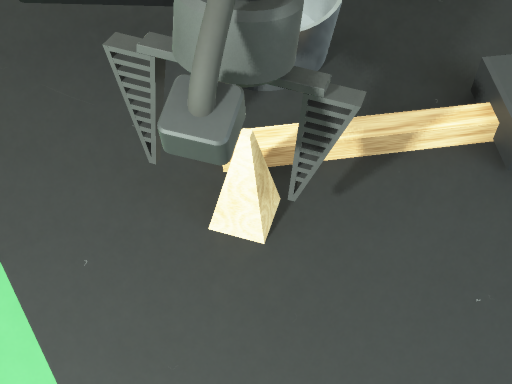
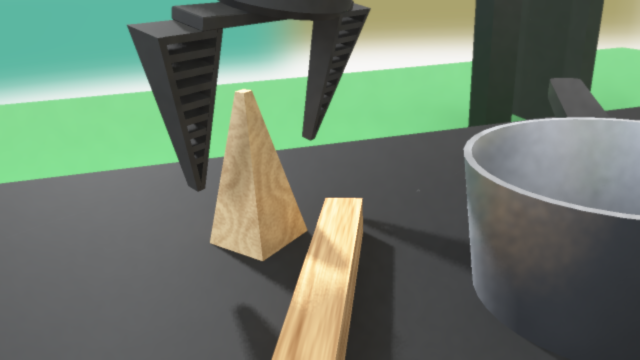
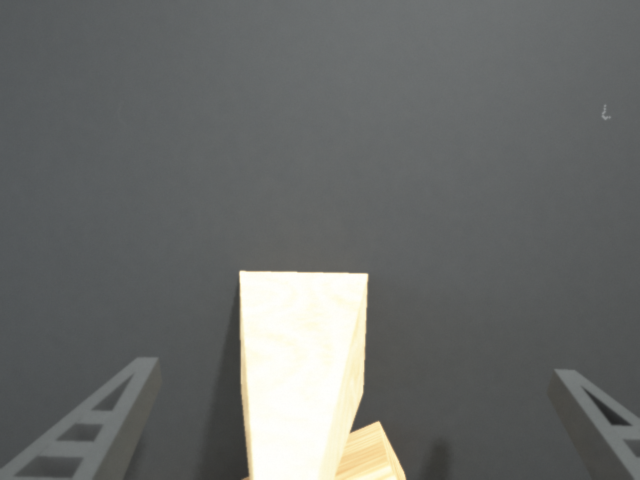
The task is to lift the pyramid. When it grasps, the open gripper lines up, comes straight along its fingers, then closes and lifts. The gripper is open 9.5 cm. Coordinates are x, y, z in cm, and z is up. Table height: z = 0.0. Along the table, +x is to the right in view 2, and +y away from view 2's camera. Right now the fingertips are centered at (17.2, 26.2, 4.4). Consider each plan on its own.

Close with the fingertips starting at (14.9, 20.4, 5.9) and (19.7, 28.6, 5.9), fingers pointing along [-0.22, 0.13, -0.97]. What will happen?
It's held firmly, and lifts cleanly.

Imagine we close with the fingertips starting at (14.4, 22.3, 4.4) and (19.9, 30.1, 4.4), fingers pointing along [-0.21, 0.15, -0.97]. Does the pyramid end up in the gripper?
Yes.

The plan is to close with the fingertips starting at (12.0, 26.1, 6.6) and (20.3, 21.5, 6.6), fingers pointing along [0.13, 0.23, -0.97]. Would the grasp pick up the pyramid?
No

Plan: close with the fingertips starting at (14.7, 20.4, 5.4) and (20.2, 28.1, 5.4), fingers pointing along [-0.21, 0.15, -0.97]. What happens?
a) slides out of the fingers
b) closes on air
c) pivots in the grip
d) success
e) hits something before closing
d

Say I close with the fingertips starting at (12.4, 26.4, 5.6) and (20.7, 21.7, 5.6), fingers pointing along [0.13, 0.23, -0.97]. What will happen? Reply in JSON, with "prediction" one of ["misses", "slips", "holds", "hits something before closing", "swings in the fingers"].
{"prediction": "holds"}

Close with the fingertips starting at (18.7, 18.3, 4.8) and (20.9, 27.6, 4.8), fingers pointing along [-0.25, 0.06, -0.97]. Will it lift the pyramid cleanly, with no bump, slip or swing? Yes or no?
No

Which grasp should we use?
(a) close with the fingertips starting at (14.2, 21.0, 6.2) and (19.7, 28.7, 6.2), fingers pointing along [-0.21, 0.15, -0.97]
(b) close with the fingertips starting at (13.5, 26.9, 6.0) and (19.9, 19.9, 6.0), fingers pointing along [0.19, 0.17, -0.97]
(a)

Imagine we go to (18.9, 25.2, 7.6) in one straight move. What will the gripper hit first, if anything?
Nothing

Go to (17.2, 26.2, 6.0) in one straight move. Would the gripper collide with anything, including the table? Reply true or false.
false

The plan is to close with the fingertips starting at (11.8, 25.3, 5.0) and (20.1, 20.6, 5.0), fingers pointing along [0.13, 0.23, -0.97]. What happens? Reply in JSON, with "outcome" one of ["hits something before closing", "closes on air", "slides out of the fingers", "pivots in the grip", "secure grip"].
{"outcome": "closes on air"}

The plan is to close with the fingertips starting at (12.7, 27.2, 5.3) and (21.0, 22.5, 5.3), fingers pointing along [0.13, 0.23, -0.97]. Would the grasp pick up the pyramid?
Yes

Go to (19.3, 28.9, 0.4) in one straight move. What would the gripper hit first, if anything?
The pyramid
